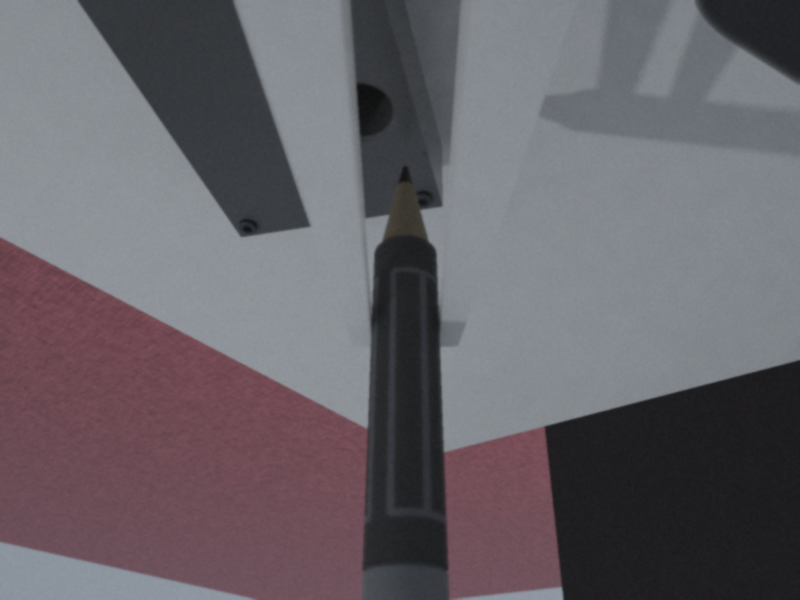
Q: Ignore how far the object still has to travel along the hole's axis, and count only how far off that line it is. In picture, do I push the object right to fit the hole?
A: No
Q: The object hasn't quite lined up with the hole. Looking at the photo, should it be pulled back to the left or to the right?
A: It should be pulled back to the left.
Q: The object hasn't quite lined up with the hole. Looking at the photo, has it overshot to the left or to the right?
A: It has overshot to the right.
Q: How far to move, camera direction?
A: 12.6 mm toward the camera.
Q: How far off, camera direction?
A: 12.6 mm too far from the camera.
